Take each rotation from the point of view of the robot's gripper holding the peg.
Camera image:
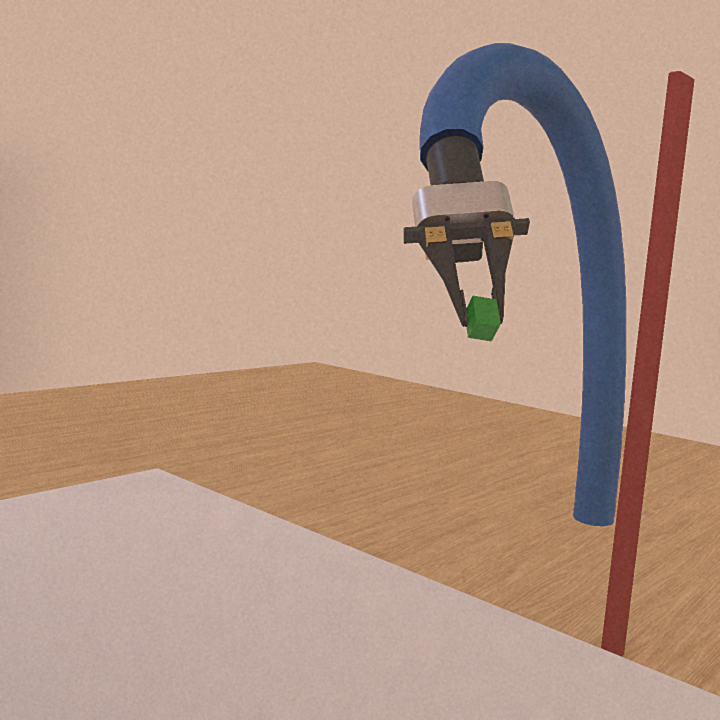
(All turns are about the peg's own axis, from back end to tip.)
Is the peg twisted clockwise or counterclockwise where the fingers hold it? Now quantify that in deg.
16° counterclockwise
